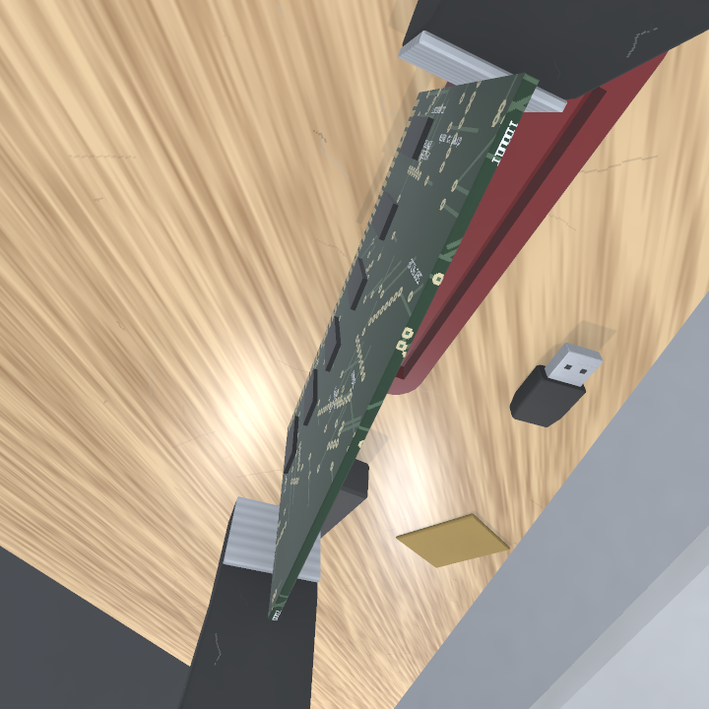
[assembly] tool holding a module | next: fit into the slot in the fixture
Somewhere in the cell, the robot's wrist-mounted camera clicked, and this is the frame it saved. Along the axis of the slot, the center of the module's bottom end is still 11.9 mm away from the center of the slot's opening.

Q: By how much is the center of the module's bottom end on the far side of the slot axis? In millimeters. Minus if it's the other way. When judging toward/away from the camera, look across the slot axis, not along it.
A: -4.3
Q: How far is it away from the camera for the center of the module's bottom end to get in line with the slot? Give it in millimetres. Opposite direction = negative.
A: 4.3
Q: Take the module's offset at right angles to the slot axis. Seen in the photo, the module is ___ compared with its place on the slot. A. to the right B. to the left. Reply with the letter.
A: B
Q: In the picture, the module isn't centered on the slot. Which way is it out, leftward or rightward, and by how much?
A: Leftward, 31.6 mm
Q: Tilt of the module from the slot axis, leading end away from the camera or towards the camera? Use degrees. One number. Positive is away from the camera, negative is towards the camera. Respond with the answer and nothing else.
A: 13
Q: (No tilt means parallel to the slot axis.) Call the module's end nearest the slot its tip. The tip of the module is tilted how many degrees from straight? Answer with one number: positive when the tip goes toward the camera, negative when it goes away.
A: -13°
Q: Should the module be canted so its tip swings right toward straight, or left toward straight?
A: Right
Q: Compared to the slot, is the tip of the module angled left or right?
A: Left.
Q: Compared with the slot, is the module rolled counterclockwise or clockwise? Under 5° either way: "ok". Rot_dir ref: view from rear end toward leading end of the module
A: ok
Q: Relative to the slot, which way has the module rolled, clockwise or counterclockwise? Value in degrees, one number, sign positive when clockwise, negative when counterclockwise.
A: -1
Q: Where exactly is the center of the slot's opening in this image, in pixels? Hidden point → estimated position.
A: [475, 267]
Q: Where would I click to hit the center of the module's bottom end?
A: [346, 287]
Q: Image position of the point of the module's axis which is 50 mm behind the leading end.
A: [363, 405]
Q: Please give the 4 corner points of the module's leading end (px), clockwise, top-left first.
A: [414, 103], [421, 106], [295, 422], [290, 421]
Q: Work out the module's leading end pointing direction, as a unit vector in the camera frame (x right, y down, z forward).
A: [-0.06, -0.46, 0.88]
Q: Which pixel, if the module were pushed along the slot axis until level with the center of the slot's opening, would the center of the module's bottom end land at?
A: [349, 261]
